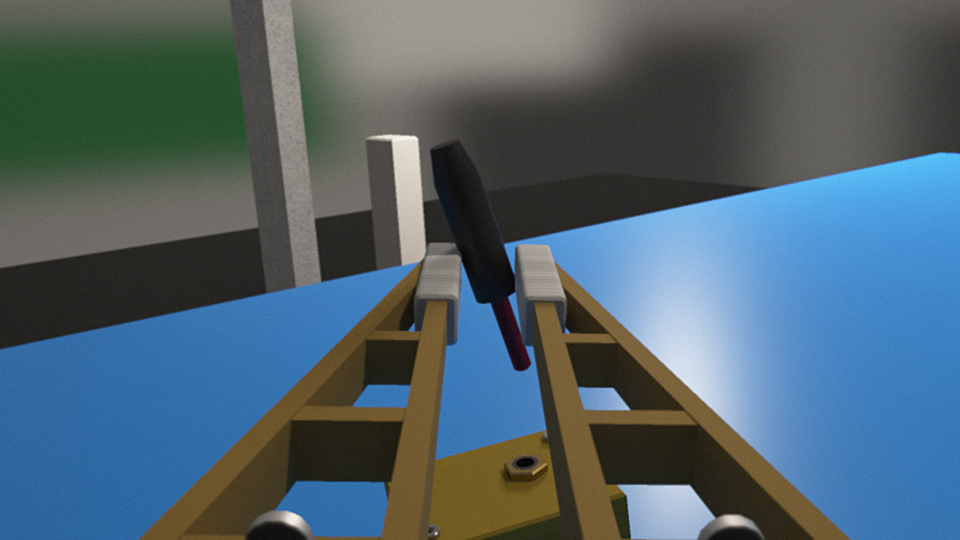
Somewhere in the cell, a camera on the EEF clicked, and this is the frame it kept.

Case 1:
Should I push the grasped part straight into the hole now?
No. Tilt the grasped part's back end 11° to the right and 2° away from the viewer, pivoting on its leading end. Move the grasped part 2.5 mm to the left and 9.0 mm away from the viewer. Then guide it straight in.
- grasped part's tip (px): (523, 368)
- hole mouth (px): (525, 462)
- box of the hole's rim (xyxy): [515, 458, 534, 467]
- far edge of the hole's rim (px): (524, 458)
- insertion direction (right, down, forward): [0.13, 0.95, 0.27]
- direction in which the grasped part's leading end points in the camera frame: [0.32, 0.90, 0.30]
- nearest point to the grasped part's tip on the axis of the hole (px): (510, 354)
